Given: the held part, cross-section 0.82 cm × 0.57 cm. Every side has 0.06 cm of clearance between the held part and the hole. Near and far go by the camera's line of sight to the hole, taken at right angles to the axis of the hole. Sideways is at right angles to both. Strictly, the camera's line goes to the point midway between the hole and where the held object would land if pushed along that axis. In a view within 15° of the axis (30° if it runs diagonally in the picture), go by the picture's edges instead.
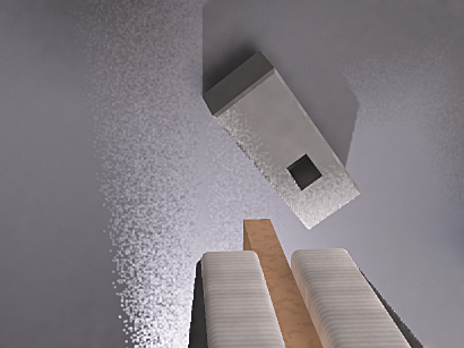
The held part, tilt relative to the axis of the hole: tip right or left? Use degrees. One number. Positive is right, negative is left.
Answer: 1
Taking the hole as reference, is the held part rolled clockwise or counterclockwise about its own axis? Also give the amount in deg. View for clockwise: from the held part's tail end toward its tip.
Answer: 37° clockwise
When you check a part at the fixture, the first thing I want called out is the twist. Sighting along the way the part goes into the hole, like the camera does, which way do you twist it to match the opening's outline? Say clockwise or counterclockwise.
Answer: counterclockwise
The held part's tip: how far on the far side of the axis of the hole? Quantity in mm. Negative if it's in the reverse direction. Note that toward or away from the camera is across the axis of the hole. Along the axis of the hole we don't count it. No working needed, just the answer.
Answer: -13
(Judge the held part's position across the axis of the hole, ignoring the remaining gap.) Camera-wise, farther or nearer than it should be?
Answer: Nearer
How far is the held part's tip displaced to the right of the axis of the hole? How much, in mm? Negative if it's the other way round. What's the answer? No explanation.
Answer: -17
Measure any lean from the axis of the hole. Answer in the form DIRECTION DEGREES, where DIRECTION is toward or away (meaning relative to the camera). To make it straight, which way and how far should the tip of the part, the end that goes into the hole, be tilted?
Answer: toward 19
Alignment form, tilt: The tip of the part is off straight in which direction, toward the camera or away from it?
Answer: The tip is off straight by 19° away from the camera.
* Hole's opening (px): [303, 172]
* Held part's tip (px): [256, 236]
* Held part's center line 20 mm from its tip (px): [270, 281]
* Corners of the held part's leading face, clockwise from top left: [243, 219], [270, 218], [269, 254], [242, 254]
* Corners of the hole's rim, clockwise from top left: [284, 169], [306, 153], [322, 175], [301, 190]
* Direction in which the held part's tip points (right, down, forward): [-0.02, -0.32, 0.95]
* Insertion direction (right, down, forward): [-0.20, -0.55, 0.81]
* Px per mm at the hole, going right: 3.9
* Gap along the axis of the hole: 27 mm
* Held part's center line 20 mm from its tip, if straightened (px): [288, 303]
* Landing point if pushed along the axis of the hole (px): [224, 171]
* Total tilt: 19°
